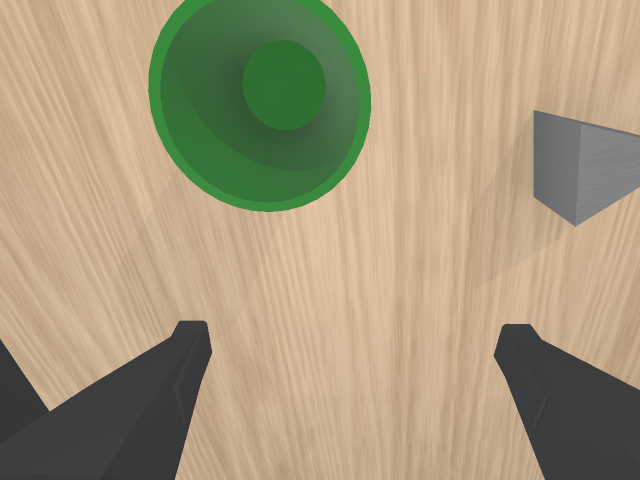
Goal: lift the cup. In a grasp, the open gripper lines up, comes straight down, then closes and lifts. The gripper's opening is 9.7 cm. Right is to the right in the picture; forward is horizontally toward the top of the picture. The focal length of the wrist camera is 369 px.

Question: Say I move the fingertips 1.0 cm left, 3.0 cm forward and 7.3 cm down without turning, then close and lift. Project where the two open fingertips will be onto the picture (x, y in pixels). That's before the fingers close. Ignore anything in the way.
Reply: (223, 182) and (427, 183)

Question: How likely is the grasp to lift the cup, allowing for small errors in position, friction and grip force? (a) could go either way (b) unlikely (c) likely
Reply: b

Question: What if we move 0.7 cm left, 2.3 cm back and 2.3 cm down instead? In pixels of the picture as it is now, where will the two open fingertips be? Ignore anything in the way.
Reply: (216, 341) and (446, 344)
